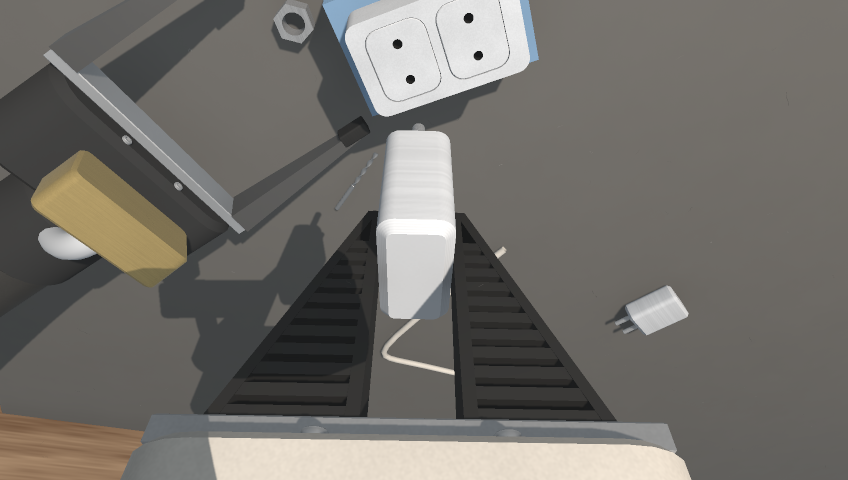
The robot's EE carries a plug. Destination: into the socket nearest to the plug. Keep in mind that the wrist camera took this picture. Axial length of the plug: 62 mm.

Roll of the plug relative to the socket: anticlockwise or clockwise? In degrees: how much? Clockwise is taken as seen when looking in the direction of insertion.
Clockwise, 20°

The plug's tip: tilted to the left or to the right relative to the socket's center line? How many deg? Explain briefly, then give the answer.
Tip at x=418, y=151
50 mm back along its center line: x=415, y=249
If it were straight, that would be at x=427, y=246
The difference has a component of 12.4 px to the left
At about 3.52 px/mm, that's 12.4 / 3.52 = 3.5 mm
Its tail end leans asin(3.5 / 50) = 4° that way, so its tip points to the right
Answer: Right, 4°

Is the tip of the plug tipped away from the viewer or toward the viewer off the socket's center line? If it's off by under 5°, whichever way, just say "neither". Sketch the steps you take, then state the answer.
Tip at x=418, y=151
50 mm back along its center line: x=415, y=249
If it were straight, that would be at x=427, y=246
The difference has a component of 2.1 px away from the viewer
At about 2.57 px/mm, that's 2.1 / 2.57 = 0.8 mm
Its tail end leans asin(0.8 / 50) = 1° that way, so its tip points toward the viewer
Answer: neither

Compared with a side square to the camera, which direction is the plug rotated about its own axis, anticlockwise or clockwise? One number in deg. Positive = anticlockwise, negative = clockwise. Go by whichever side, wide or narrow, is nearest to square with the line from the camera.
0

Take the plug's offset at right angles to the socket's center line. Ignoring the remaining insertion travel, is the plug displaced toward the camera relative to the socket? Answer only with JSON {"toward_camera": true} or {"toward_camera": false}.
{"toward_camera": true}

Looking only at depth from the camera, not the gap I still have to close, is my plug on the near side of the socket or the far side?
It's on the near side.

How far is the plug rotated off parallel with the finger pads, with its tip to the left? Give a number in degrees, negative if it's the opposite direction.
0

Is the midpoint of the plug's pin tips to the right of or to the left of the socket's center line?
Right

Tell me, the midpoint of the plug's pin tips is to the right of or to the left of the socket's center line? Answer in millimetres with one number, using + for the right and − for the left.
2.3
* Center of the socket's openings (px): x=404, y=62
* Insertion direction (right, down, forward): [-0.06, -0.67, 0.74]
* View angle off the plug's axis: 33°
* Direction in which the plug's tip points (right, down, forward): [0.00, -0.69, 0.73]
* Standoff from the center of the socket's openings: 89.7 mm
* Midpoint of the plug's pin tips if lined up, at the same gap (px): x=412, y=160
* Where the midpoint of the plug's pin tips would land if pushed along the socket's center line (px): x=408, y=54
